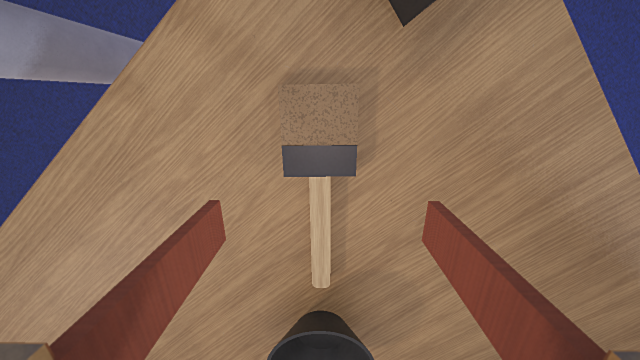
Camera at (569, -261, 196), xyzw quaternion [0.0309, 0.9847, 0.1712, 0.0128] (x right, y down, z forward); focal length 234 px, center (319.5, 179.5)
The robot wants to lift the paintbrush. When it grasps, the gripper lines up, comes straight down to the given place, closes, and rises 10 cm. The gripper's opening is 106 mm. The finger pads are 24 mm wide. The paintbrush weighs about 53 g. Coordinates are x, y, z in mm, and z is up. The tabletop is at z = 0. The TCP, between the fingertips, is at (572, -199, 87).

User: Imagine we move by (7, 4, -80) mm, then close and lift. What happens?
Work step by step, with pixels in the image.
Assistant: Open fingertips: (253, 178) and (377, 178)
Their height above the table: 7 mm
Way in: clear.
The fingers overlap it by 6 mm from their tips.
Width at the pads: 59 mm
Once gripped, the pads press on it head-on.
Weight: about 53 g
Center of mass: (319, 173), 1 mm horizontally from the middle of where it's gripped
The pads can hold that.
Answer: It's held firmly, and lifts cleanly.

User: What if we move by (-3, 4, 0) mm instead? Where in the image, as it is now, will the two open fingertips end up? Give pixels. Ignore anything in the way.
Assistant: (230, 225) and (429, 226)

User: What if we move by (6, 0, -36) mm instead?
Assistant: (235, 194) and (393, 194)

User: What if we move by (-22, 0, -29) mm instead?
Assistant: (274, 196) and (440, 196)

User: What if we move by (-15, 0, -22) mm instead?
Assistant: (261, 201) and (434, 201)
